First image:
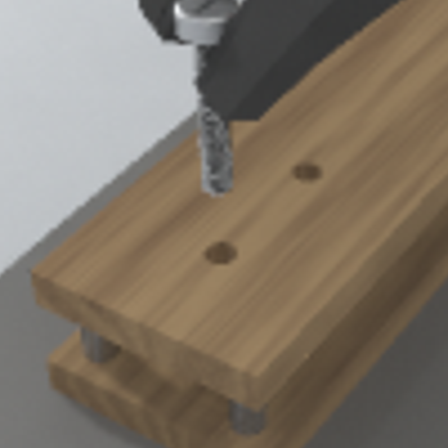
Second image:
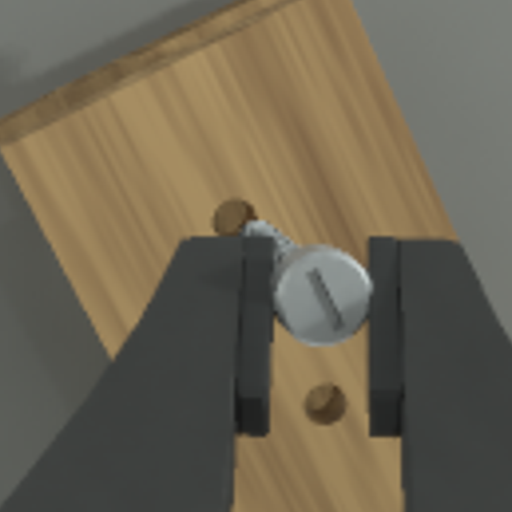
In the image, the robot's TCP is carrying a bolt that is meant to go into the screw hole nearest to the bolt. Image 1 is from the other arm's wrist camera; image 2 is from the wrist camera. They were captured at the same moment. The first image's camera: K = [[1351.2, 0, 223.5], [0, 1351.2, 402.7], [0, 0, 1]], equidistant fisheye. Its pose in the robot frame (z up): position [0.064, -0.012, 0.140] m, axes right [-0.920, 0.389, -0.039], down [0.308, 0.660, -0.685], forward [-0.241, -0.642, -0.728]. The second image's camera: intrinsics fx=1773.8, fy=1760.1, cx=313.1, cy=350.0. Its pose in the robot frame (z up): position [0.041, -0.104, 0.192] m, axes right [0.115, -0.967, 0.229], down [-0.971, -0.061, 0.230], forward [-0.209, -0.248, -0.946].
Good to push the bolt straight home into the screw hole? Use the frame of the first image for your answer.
Yes. It's lined up and straight, so guide it straight in.
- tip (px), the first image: (218, 186)
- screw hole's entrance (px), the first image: (221, 253)
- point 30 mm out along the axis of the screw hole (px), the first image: (210, 59)
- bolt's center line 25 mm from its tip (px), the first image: (208, 14)
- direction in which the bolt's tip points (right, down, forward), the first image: [0.04, 0.68, 0.73]
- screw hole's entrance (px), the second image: (235, 221)
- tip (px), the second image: (256, 241)
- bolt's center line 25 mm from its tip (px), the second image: (321, 296)
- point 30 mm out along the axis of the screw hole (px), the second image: (304, 281)
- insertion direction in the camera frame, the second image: [-0.23, -0.23, 0.95]
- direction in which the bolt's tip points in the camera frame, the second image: [-0.23, -0.23, 0.95]
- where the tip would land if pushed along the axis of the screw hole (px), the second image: (233, 221)
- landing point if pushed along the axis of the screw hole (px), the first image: (221, 254)
